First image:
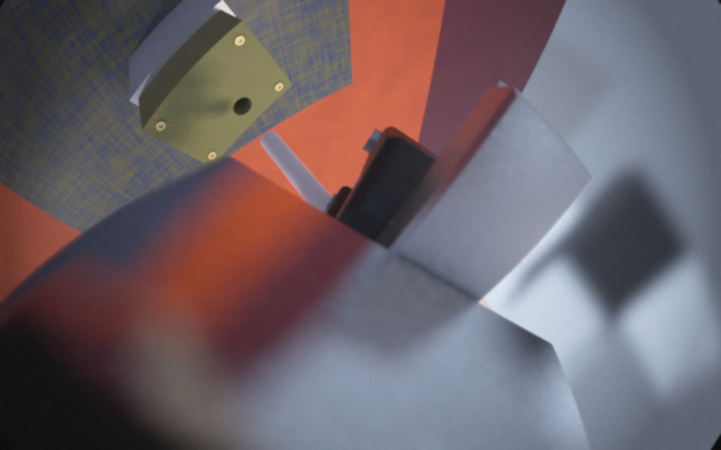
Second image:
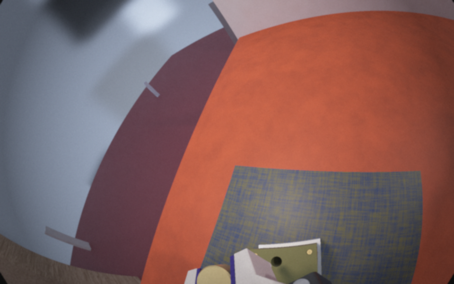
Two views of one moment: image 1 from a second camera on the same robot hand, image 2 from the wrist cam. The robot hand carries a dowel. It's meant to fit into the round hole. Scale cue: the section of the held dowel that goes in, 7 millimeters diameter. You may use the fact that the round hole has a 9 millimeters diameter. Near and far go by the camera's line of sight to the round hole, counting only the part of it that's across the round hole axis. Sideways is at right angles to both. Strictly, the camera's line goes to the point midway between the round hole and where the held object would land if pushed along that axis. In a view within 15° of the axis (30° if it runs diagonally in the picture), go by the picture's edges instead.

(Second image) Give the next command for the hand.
It's lined up and straight, so guide it straight in.
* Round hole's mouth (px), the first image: [242, 106]
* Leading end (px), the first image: [269, 139]
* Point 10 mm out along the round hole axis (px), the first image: [251, 117]
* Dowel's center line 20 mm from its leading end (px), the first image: [296, 172]
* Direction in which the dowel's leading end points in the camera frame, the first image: [-0.64, -0.71, 0.30]
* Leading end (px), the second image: [266, 266]
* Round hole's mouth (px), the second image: [276, 261]
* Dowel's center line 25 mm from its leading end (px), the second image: [251, 273]
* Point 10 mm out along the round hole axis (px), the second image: [273, 263]
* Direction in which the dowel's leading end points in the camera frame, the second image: [0.50, 0.53, 0.68]
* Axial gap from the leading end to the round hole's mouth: 26.8 mm
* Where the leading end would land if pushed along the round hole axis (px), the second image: [276, 261]
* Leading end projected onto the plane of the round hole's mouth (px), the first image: [242, 106]
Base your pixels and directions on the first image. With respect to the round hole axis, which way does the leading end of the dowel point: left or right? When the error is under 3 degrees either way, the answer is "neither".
neither
